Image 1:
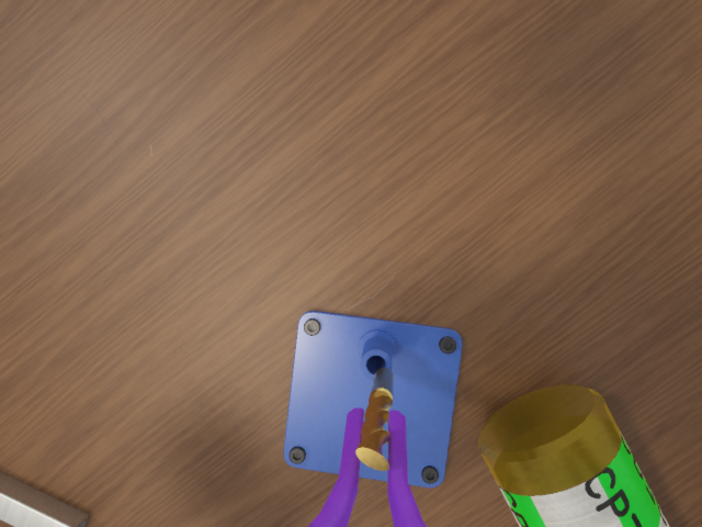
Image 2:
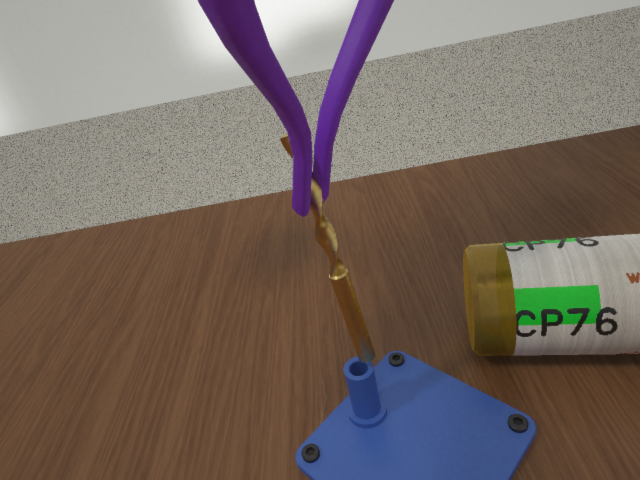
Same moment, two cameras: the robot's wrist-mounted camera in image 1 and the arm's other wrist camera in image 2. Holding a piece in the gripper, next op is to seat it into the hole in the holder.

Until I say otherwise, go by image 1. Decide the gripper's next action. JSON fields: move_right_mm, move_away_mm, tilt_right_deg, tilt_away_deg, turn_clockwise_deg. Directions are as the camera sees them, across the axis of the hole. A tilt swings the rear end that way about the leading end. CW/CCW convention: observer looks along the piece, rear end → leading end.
{"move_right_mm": -2.6, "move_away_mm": -2.3, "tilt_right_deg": 1, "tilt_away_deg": 7, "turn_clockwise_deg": 0}
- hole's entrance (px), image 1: (376, 365)
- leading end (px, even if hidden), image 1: (384, 376)
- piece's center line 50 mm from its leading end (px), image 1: (378, 415)
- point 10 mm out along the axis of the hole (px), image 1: (375, 374)
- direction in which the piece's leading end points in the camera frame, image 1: [0.09, 0.06, 0.99]
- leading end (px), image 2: (367, 357)
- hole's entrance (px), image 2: (358, 368)
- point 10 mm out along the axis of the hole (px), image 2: (354, 347)
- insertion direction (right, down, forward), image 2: [0.19, 0.82, 0.53]
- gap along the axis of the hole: 3.9 mm
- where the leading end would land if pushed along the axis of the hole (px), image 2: (368, 365)
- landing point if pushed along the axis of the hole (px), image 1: (384, 372)
